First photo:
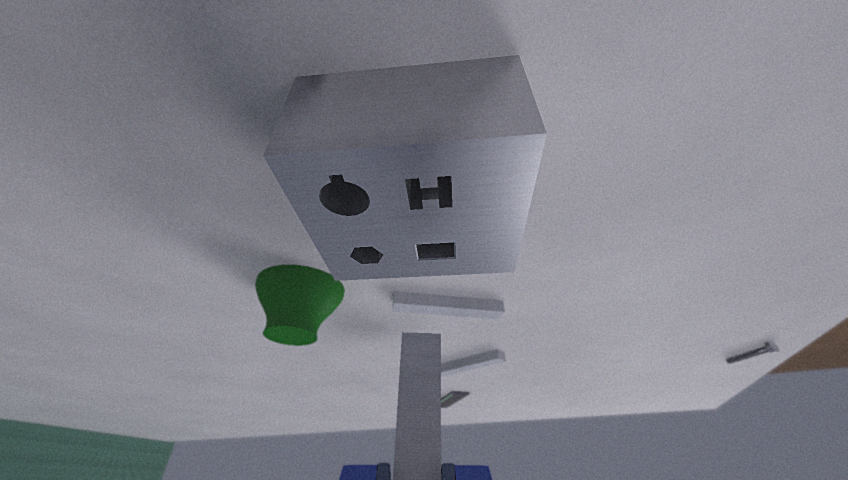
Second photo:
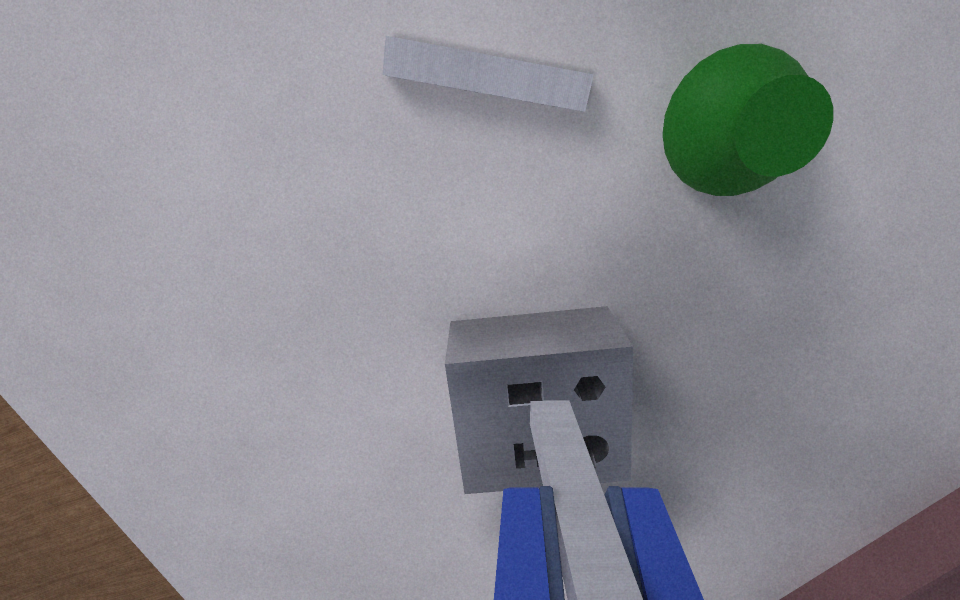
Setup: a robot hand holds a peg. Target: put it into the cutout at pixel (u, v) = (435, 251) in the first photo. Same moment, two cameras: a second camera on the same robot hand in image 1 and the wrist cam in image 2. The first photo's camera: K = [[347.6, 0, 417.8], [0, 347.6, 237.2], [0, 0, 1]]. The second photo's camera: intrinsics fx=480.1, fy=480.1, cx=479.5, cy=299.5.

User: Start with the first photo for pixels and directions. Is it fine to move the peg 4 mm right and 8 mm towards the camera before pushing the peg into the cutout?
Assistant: No. Twist the peg 6° counterclockwise, as seen from its rear end. Then make that move, and guide it straight in.
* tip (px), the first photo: (421, 337)
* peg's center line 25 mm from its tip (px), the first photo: (417, 464)
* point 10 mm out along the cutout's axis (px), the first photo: (437, 287)
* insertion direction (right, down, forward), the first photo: [0.00, -0.80, 0.60]
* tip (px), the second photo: (549, 411)
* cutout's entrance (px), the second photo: (525, 394)
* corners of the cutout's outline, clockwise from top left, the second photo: (507, 385), (541, 382), (542, 402), (509, 405)
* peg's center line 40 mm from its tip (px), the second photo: (592, 561)
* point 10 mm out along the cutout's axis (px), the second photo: (528, 416)
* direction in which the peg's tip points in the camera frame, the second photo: [-0.03, -0.36, 0.93]
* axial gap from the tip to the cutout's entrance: 19 mm
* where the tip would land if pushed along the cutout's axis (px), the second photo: (539, 369)
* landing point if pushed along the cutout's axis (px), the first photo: (421, 268)
